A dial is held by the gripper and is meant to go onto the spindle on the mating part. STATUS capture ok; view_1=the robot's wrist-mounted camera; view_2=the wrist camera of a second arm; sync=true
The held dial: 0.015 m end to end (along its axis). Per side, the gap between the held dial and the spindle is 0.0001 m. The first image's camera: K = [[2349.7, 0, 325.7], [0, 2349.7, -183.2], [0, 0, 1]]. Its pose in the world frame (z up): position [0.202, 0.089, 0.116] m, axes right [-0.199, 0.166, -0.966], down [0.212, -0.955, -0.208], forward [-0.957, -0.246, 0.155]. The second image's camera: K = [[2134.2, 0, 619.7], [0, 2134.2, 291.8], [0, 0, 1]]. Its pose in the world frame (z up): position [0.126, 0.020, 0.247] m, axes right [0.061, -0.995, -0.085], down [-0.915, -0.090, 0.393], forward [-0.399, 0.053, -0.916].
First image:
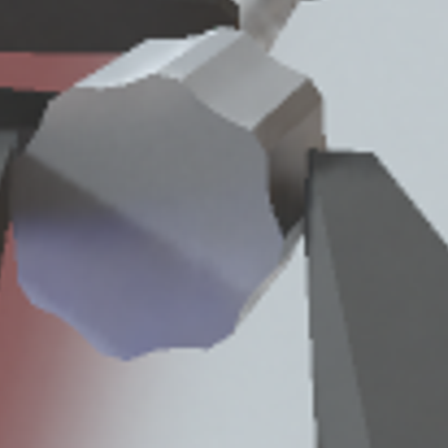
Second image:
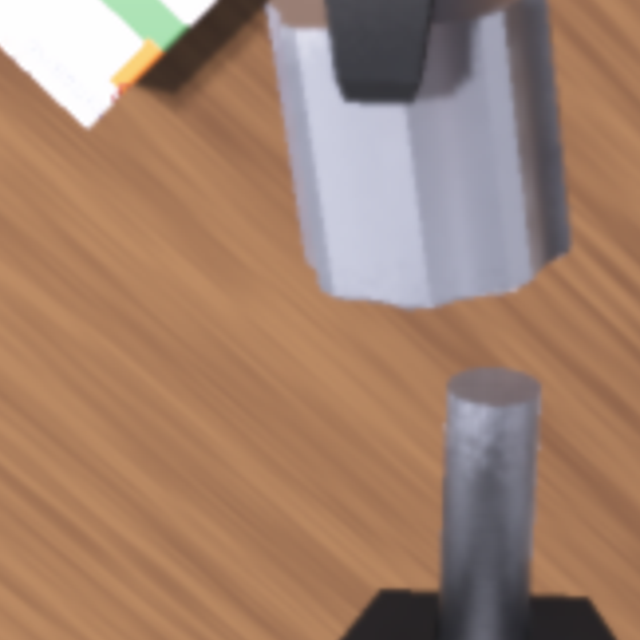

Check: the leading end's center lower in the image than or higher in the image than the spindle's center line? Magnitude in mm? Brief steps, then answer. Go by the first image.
Leading end at [211, 154], spindle at [151, 164]
Gap along the axis ≈ 5.6 mm
Pushed straight on, it lands at [231, 120]
Its miss has a component of 49.2 px up in the image
Scale that way ≈ 15.91 px/mm
Offset = 49.2 / 15.91 = 3.1 mm
=> Higher, 3.1 mm

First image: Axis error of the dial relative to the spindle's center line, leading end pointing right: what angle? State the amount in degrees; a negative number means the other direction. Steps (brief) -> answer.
Leading end at [211, 154]
10 mm back along its center line: [165, 194]
If it were straight, that would be at [170, 222]
The difference has a component of 4.7 px left
At about 18.58 px/mm, that's 4.7 / 18.58 = 0.3 mm
Its back end leans asin(0.3 / 10) = 2° that way, so its leading end points right
=> 2

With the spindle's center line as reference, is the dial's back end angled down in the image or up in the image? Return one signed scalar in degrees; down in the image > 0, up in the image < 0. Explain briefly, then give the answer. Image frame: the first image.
Leading end at [211, 154]
10 mm back along its center line: [165, 194]
If it were straight, that would be at [170, 222]
The difference has a component of 26.4 px up in the image
At about 17.83 px/mm, that's 26.4 / 17.83 = 1.5 mm
Its back end leans asin(1.5 / 10) = 9° that way, so its leading end points down in the image
=> -9

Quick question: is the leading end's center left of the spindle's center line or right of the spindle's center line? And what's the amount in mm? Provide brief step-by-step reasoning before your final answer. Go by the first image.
Leading end at [211, 154], spindle at [151, 164]
Gap along the axis ≈ 5.6 mm
Pushed straight on, it lands at [231, 120]
Its miss has a component of 81.2 px right
Scale that way ≈ 16.49 px/mm
Offset = 81.2 / 16.49 = 4.9 mm
=> Right, 4.9 mm

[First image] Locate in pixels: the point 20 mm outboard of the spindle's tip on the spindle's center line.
[58, 305]

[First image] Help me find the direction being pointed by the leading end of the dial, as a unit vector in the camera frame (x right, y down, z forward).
[0.19, -0.07, 0.98]

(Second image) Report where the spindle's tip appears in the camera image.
[494, 386]

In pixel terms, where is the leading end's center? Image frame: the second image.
[440, 255]

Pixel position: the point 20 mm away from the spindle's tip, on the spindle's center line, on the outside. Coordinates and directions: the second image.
[510, 28]

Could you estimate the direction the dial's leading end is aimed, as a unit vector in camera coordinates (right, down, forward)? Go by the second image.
[0.08, 0.91, 0.40]

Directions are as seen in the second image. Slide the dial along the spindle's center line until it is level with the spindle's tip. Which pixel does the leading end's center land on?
[436, 349]
